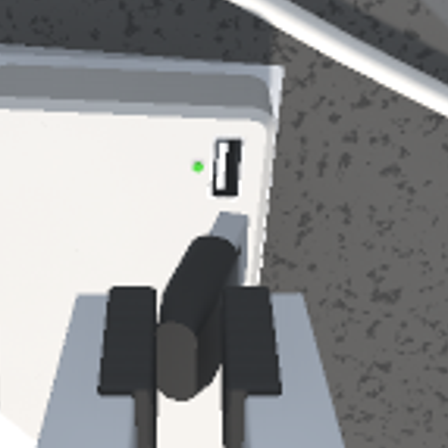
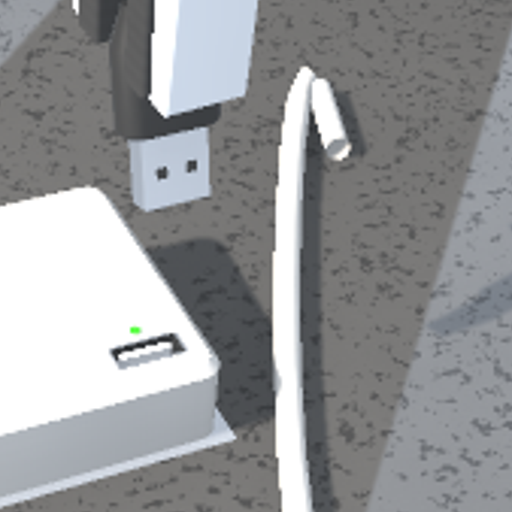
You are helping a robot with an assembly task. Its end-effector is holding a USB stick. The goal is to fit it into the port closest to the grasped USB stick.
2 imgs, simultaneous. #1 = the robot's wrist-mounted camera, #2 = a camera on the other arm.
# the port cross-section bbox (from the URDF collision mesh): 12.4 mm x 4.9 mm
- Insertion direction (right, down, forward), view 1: [0.03, -0.54, 0.84]
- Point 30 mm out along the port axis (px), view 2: (155, 208)
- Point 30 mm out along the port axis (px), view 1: (232, 258)
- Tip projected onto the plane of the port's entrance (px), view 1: (227, 153)

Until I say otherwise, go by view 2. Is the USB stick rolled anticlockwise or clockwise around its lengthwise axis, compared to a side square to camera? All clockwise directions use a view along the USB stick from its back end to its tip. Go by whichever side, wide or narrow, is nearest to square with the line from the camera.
Anticlockwise
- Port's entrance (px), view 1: (226, 168)
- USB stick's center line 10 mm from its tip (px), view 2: (168, 138)
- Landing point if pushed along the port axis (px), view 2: (162, 345)

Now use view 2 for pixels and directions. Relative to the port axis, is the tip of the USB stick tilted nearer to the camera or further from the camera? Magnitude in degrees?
15.1° nearer
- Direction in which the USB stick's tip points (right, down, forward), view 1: [0.31, -0.48, 0.82]

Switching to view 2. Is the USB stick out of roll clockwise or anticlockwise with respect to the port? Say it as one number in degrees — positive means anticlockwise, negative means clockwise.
3.4

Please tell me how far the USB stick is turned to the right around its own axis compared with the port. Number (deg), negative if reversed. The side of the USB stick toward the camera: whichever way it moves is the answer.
3.4
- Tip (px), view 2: (171, 199)
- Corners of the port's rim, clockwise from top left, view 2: (109, 350), (174, 332), (185, 350), (120, 368)
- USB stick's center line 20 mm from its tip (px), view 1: (199, 315)
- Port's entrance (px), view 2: (147, 350)

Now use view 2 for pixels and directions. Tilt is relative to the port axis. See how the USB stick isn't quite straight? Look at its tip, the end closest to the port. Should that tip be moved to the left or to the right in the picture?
Left
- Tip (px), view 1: (233, 245)

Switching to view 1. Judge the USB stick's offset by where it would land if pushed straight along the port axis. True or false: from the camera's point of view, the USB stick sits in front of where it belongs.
True
